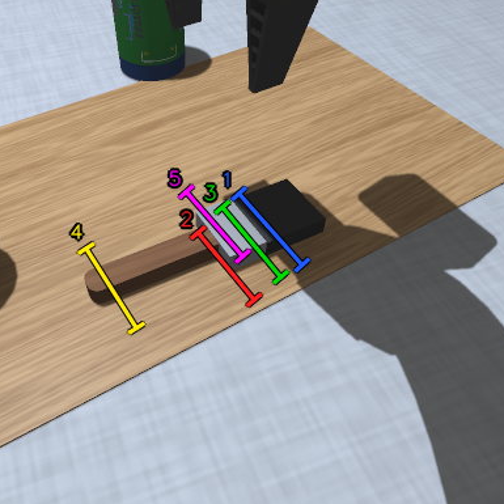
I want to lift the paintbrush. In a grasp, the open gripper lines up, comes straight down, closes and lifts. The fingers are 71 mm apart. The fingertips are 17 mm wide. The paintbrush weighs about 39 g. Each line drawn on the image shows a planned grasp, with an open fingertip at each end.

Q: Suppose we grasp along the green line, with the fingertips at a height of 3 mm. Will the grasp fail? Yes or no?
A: No
